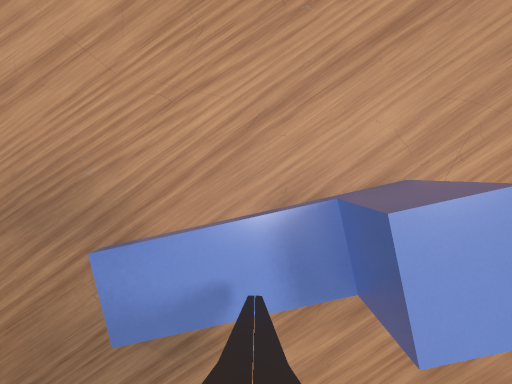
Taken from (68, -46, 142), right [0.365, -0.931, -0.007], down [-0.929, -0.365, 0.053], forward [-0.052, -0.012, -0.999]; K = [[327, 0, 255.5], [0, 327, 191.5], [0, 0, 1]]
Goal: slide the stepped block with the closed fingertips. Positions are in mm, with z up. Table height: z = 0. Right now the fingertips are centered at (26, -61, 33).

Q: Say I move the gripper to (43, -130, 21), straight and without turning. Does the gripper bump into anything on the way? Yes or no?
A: Yes
